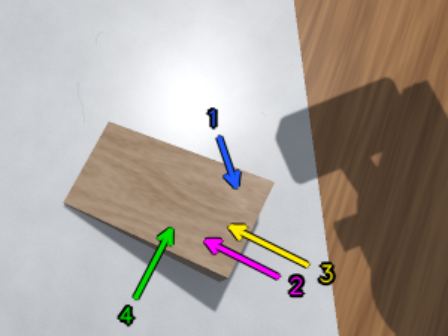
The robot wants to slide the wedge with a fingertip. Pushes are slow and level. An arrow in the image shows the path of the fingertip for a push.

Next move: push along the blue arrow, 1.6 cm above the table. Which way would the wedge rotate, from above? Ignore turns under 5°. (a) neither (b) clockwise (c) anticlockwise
b
